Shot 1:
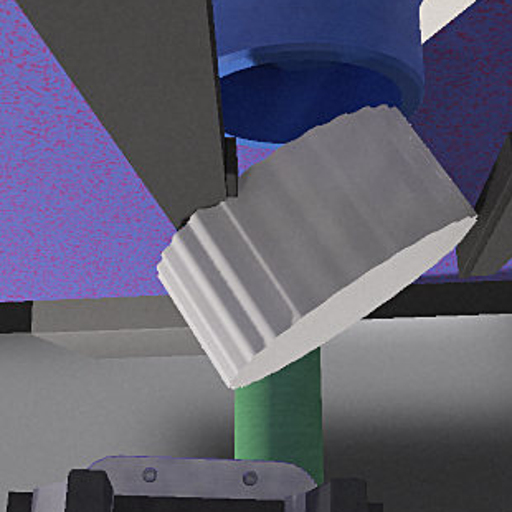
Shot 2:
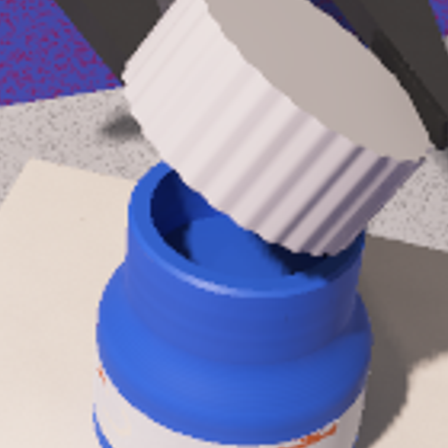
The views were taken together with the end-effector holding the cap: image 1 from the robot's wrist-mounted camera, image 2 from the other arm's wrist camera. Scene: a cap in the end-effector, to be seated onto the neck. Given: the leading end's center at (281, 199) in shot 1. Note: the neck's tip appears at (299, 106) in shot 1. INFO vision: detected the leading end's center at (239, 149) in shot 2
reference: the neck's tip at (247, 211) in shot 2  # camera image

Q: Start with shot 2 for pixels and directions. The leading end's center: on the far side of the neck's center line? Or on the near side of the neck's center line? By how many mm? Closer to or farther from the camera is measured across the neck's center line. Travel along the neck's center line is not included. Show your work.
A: Shot 2: leading end at (239, 149), neck at (247, 211)
Shot 1: leading end at (281, 199), neck at (299, 106)
Let g be the gap along the axis, d the offset away from shot 2's camera, and s the offset to the right in shot 2
s ≈ -2.2 mm
In shot 2 it looks 8.8 mm out along the axis: 0.78 g + 0.63 d = 8.8
In shot 1 it looks 13.1 mm out along the axis: 0.92 g - 0.38 d + 0.12 s = 13.1
Solving: g = 13.4 mm, d = -2.7 mm
So: 2.7 mm to the near side

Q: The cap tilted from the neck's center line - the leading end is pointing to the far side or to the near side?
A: near side

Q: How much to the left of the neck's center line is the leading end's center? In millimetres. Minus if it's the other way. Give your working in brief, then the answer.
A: Leading end at (239, 149), neck at (247, 211)
Gap along the axis ≈ 13.4 mm
Pushed straight on, it lands at (231, 221)
Its miss has a component of 14.7 px left
Scale that way ≈ 6.61 px/mm
Offset = 14.7 / 6.61 = 2.2 mm
So: 2.2

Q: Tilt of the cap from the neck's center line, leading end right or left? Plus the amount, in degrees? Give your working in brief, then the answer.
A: Leading end at (239, 149)
10 mm back along its center line: (280, 100)
If it were straight, that would be at (245, 93)
The difference has a component of 35.5 px right
At about 7.0 px/mm, that's 35.5 / 7.0 = 5.1 mm
Its rear end leans asin(5.1 / 10) = 31° that way, so its leading end points left
So: 31 degrees left
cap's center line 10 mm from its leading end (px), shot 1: (320, 255)
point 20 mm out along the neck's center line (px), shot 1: (303, 239)
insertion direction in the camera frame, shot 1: [-0.02, -0.96, 0.27]
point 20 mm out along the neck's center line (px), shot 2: (259, 104)
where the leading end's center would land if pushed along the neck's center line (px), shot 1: (279, 112)
